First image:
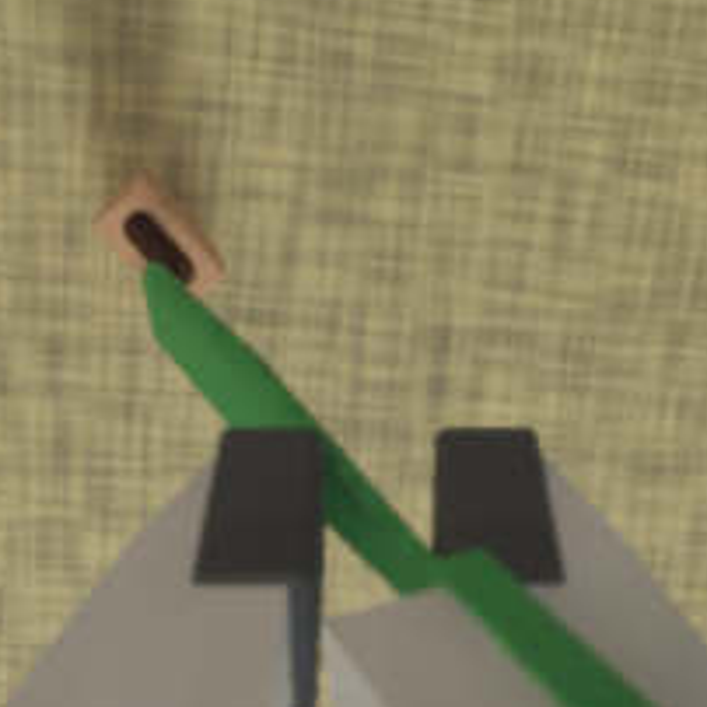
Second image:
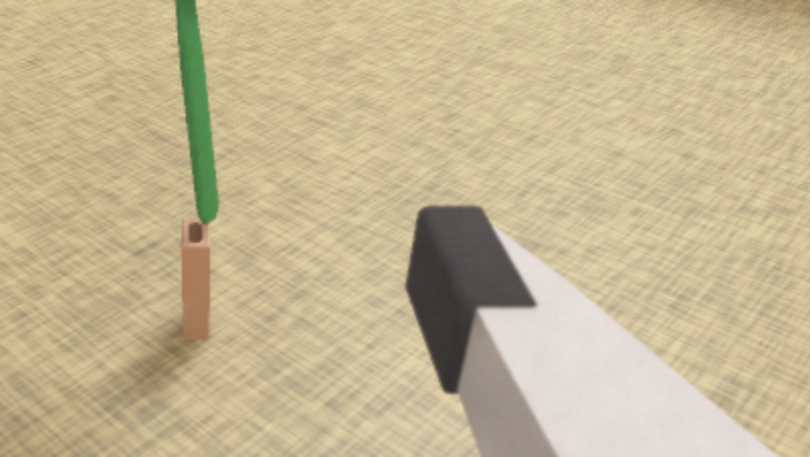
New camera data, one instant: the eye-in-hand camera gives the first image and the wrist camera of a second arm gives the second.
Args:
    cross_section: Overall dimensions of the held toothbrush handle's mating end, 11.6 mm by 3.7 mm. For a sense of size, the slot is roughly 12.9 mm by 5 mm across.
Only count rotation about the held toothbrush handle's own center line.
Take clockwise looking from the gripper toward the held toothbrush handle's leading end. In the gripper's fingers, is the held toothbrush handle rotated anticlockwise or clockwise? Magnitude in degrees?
Anticlockwise, 6.7 degrees
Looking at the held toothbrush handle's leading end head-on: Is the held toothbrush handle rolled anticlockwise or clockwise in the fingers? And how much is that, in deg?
Clockwise, 6.7 degrees
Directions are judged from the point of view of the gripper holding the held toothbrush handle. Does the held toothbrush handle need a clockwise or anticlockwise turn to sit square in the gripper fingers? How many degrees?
Clockwise, 6.7 degrees
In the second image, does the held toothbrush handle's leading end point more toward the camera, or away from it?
Away
